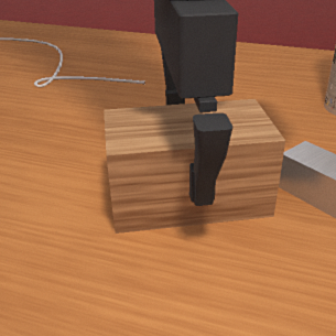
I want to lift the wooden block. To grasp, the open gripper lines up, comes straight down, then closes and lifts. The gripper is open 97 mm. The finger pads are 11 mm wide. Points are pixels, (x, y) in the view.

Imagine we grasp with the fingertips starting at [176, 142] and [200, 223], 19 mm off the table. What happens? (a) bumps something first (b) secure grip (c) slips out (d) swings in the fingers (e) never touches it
b
